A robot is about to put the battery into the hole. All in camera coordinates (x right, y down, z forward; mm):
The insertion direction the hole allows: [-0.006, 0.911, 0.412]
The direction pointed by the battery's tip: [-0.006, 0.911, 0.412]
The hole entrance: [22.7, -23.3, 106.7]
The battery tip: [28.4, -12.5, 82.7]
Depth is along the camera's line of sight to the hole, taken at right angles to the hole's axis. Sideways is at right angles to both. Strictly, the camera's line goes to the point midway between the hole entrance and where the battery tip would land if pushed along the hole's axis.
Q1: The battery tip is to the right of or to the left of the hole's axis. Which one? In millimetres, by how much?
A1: 12 mm right

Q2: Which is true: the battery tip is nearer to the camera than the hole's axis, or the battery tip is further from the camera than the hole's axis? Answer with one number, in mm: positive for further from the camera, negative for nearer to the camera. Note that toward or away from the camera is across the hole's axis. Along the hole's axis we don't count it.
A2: -24

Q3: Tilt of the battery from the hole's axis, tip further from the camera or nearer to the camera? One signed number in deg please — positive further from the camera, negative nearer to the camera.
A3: 0
